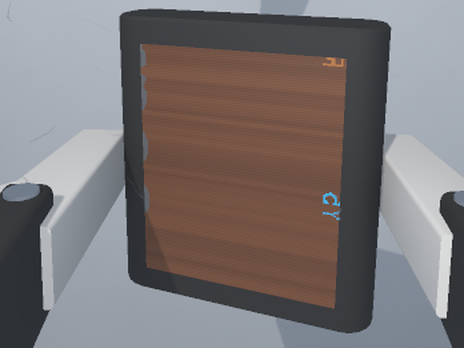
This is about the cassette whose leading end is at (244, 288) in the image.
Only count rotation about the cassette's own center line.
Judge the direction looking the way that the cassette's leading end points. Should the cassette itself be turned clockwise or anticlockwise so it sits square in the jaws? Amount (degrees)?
Anticlockwise, 17°
